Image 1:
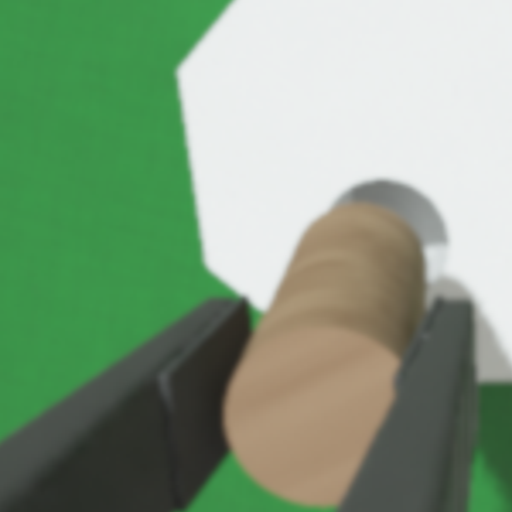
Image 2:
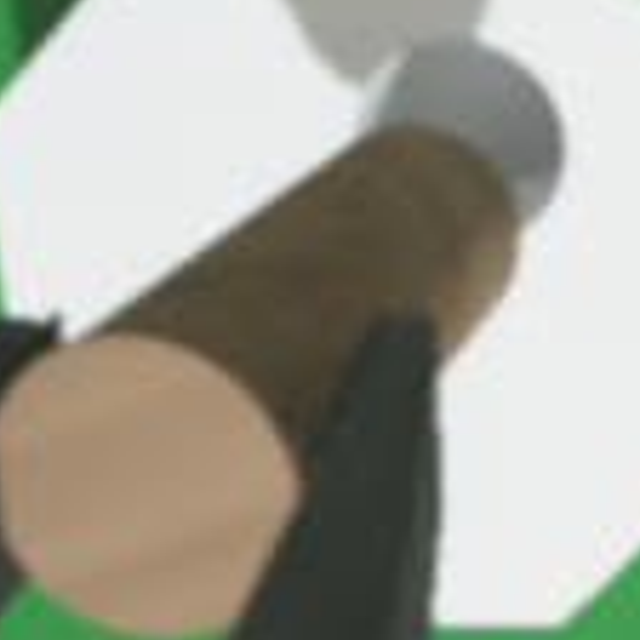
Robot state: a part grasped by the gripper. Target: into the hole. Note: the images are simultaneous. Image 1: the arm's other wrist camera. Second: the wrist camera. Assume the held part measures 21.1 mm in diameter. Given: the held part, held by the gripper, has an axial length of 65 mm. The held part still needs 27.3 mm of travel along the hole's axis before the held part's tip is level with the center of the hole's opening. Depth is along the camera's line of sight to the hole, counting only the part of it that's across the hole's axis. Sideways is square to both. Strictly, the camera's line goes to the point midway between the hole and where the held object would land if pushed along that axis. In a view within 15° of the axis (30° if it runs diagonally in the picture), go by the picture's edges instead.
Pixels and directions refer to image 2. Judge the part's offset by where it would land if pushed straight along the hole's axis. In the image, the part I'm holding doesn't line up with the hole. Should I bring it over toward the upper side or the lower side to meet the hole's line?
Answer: upper
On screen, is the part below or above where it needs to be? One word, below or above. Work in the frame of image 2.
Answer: below
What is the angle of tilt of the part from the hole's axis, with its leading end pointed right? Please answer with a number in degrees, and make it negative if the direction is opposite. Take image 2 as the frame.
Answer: 6
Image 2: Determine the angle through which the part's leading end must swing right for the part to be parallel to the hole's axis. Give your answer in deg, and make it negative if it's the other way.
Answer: -6
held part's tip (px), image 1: x=360, y=268
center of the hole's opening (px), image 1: x=385, y=241
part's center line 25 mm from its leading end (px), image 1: x=349, y=314
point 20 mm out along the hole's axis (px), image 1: x=367, y=270
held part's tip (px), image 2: x=413, y=234
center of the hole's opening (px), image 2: x=459, y=146
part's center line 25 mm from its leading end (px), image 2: x=330, y=312
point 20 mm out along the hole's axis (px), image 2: x=428, y=190
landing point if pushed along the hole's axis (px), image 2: x=458, y=168
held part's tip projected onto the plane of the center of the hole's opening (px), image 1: x=385, y=228
